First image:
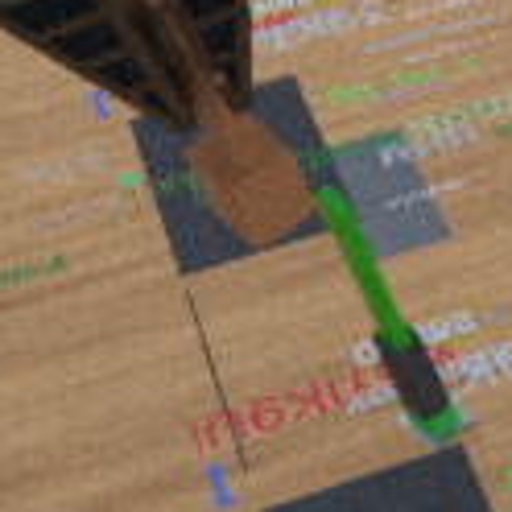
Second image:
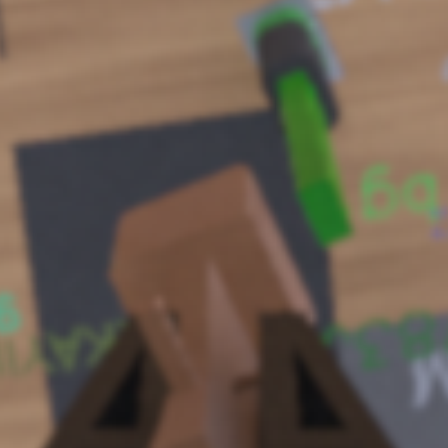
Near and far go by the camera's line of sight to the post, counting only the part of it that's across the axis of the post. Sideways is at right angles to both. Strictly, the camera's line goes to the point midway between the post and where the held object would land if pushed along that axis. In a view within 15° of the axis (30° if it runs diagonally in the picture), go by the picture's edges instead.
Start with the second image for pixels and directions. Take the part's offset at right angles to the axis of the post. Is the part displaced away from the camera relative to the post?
Yes
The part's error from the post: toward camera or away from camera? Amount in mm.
Away from camera, 2.1 mm.
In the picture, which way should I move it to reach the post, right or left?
right
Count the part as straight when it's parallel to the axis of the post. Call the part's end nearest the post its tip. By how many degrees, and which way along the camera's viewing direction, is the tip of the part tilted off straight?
2.7° away from the camera
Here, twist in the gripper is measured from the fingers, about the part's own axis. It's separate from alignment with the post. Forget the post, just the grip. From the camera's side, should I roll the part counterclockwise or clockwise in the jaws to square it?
clockwise
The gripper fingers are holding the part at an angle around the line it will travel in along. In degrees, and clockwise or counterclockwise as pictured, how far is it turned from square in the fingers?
23.9 degrees, counterclockwise
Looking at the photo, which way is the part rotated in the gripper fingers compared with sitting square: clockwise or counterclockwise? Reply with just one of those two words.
counterclockwise
